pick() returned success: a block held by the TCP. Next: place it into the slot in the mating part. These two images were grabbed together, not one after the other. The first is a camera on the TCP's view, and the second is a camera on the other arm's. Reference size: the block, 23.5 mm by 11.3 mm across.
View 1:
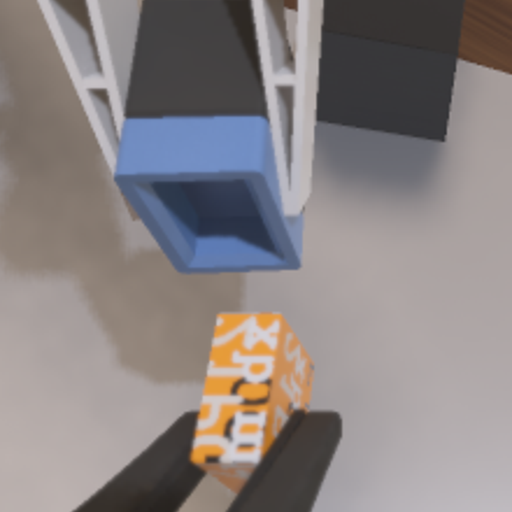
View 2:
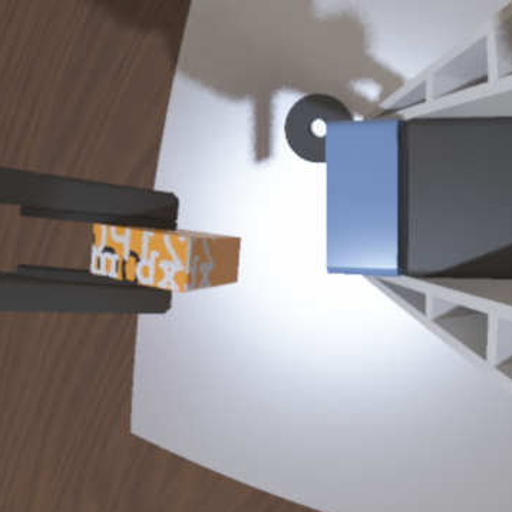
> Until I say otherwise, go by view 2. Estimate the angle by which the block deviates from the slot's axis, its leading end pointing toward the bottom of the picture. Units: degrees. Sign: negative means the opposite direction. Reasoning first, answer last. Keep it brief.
Leading end at x=216, y=262
20 mm back along its center line: x=145, y=251
If it were straight, that would be at x=145, y=257
The difference has a component of 6.6 px toward the top of the picture
At about 4.18 px/mm, that's 6.6 / 4.18 = 1.6 mm
Its back end leans asin(1.6 / 20) = 5° that way, so its leading end points toward the bottom of the picture
Answer: 5
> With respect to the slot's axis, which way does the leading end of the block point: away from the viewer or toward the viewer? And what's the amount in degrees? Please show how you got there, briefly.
Leading end at x=216, y=262
20 mm back along its center line: x=145, y=251
If it were straight, that would be at x=145, y=257
The difference has a component of 0.4 px toward the viewer
At about 2.53 px/mm, that's 0.4 / 2.53 = 0.2 mm
Its back end leans asin(0.2 / 20) = 1° that way, so its leading end points away from the viewer
Answer: 1° away
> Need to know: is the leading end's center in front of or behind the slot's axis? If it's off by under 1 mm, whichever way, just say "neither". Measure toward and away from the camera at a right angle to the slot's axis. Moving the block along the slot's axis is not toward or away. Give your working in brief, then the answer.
View 2: leading end at x=216, y=262, slot at x=355, y=197
View 1: leading end at x=269, y=338, slot at x=216, y=227
Let g be the gap along the axis, d the offset away from view 2's camera, and s the offset downward in view 2
s ≈ 14.8 mm
In view 2 it looks 30.7 mm out along the axis: 0.96 g - 0.26 d + 0.02 s = 30.7
In view 1 it looks 19.7 mm out along the axis: 0.86 g + 0.47 d - 0.19 s = 19.7
Solving: g = 29.9 mm, d = -6.7 mm
Answer: In front
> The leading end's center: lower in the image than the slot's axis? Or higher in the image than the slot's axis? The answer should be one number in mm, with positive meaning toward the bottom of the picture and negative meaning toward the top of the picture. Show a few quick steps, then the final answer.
Leading end at x=216, y=262, slot at x=355, y=197
Gap along the axis ≈ 29.7 mm
Pushed straight in, it lands at x=345, y=269
Its miss has a component of 71.5 px toward the bottom of the picture
Scale that way ≈ 4.83 px/mm
Offset = 71.5 / 4.83 = 14.8 mm
Answer: 14.8
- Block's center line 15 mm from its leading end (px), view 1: x=258, y=414
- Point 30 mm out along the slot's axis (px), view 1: x=203, y=359
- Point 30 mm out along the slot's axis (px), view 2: x=231, y=197
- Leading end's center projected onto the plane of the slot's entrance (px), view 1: x=278, y=205
